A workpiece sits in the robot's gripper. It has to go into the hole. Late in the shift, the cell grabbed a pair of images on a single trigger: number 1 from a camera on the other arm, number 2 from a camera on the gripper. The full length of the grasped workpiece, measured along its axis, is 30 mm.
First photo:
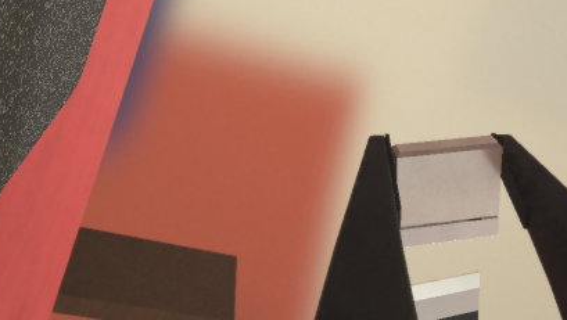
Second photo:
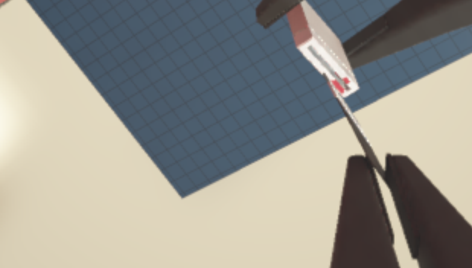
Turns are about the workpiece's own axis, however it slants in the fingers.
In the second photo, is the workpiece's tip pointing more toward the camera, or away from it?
away
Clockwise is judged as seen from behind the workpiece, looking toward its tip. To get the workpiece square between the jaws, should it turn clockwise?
yes
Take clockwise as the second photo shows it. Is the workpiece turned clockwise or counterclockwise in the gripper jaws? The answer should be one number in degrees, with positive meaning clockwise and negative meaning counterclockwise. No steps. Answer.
-30.1
